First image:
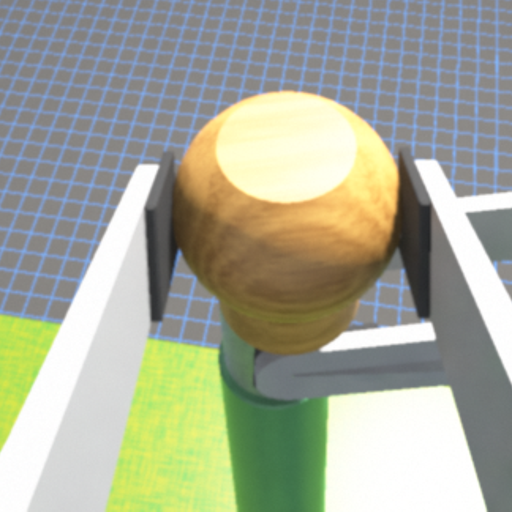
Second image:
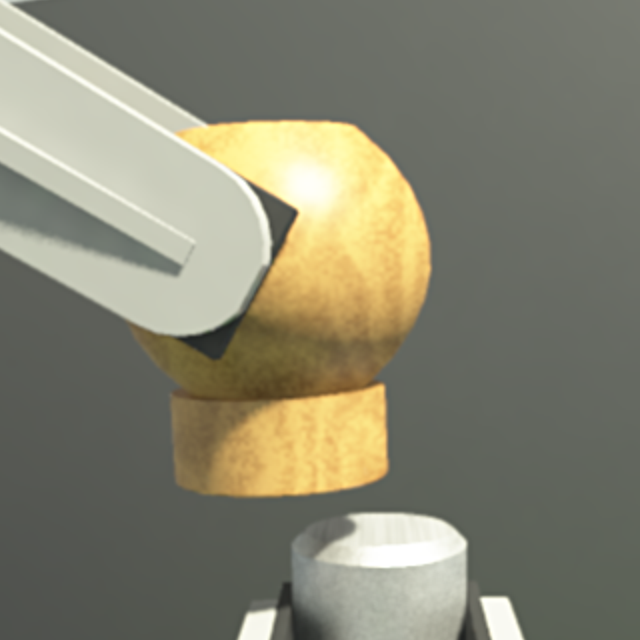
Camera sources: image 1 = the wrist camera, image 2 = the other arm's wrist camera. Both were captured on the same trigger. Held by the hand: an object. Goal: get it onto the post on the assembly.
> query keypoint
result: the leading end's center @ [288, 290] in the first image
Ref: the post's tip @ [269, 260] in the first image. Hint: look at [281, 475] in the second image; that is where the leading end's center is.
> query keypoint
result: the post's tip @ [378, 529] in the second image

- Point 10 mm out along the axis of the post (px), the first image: [268, 233]
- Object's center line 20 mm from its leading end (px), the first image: [287, 234]
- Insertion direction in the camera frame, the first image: [0.04, 0.73, 0.68]
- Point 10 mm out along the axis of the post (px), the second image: [377, 460]
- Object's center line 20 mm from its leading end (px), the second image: [275, 333]
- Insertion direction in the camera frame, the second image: [0.01, 0.99, 0.16]
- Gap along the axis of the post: 8.4 mm
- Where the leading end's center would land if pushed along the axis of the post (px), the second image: [283, 534]
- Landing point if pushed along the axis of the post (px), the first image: [289, 312]

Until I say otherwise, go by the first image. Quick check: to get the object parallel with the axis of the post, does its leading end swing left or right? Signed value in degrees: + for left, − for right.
0

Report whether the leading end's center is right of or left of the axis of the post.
Right

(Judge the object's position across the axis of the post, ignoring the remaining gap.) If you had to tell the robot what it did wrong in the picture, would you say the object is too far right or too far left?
I'd say it's too far right.

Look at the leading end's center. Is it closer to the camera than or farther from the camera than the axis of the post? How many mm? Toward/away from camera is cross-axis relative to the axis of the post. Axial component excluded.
13.2 mm closer

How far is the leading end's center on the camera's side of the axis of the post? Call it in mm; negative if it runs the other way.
13.2

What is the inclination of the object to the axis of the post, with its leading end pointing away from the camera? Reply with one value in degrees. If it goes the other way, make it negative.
1

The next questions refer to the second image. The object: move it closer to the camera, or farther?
Farther
